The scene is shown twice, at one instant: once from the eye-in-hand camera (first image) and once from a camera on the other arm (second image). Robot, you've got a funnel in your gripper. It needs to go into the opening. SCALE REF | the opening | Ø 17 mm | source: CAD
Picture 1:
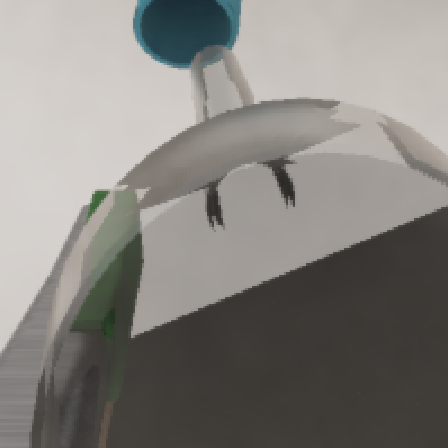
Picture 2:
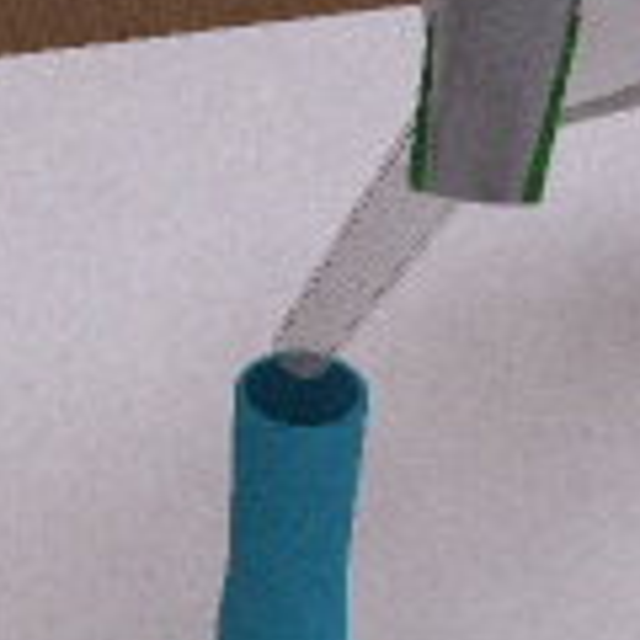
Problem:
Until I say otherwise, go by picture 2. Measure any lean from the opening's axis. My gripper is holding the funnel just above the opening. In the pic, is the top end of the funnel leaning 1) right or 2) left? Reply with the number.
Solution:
1

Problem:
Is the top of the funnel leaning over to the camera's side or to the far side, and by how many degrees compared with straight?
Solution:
To the camera's side, 15 degrees.

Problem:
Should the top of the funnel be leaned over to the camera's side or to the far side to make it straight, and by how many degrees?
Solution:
To the far side, 15 degrees.

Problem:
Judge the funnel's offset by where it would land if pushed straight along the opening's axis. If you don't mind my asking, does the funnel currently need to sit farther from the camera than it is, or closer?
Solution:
farther
